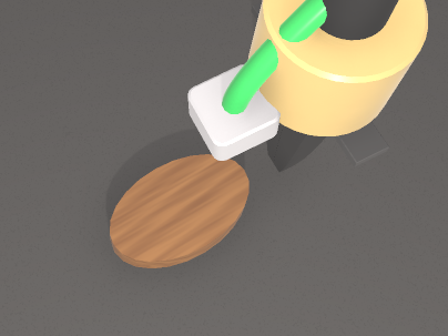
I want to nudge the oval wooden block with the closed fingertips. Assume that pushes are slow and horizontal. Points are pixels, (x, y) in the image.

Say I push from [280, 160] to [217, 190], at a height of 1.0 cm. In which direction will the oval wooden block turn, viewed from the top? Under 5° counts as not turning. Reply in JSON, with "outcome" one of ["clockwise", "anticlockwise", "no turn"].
{"outcome": "no turn"}
